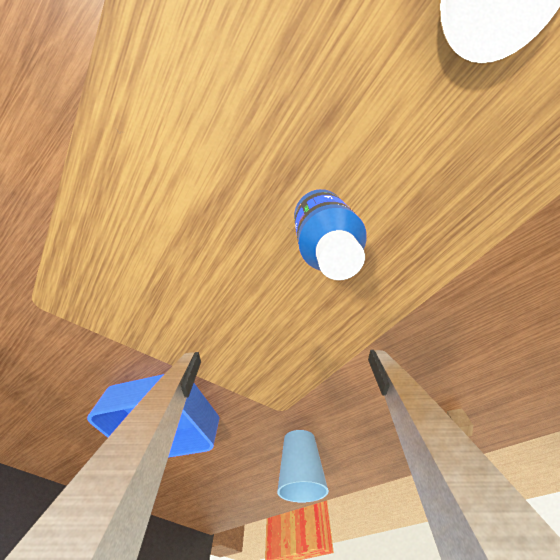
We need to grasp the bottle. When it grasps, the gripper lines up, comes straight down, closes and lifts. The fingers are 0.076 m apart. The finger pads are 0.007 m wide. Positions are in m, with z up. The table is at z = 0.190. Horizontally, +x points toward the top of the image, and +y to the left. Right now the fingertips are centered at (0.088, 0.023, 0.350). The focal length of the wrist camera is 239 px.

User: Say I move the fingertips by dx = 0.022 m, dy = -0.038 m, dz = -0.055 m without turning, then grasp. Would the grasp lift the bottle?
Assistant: No.

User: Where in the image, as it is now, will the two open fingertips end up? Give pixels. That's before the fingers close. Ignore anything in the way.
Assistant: (282, 260) and (408, 257)

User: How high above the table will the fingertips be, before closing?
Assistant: 0.105 m

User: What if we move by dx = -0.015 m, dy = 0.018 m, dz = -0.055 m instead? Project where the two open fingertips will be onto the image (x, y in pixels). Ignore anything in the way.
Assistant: (201, 308) and (312, 307)

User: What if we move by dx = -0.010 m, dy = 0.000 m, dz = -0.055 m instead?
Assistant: (226, 303) and (339, 301)

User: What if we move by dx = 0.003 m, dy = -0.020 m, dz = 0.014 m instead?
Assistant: (239, 378) and (432, 375)

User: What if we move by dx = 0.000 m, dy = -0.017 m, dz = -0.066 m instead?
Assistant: (252, 282) and (362, 280)

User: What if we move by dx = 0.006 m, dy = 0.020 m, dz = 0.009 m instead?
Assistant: (142, 364) and (329, 361)

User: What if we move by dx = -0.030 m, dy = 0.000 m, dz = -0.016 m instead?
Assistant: (217, 371) and (350, 369)

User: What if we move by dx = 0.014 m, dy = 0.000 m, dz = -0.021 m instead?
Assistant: (208, 304) and (360, 301)

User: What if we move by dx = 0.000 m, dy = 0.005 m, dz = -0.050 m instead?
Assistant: (214, 295) and (335, 293)
